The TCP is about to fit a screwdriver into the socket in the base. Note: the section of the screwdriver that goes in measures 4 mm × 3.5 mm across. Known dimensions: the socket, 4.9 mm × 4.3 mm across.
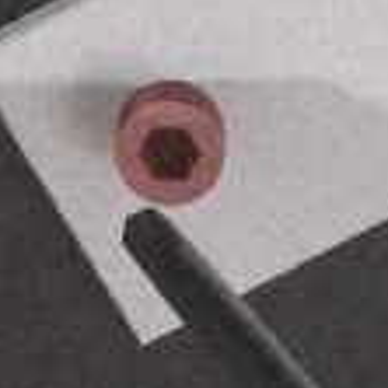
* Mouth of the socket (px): (169, 153)
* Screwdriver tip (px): (146, 231)
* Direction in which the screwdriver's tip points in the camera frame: [-0.36, -0.39, 0.85]
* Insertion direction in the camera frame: [-0.10, -0.43, 0.89]
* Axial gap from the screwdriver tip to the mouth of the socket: 17 mm
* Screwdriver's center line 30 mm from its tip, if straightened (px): (133, 387)
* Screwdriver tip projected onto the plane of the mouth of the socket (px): (152, 158)
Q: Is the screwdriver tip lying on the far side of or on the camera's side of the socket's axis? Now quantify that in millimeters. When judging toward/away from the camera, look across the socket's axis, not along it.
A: 0 mm
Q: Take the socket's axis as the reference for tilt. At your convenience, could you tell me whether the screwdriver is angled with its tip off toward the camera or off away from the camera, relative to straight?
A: Away
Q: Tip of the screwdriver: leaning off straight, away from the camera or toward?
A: Away
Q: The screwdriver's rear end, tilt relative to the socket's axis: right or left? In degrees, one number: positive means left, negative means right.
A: -15
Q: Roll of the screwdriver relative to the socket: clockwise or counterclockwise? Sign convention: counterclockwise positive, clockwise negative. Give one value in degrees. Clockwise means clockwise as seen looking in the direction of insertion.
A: 21
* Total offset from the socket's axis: 1 mm
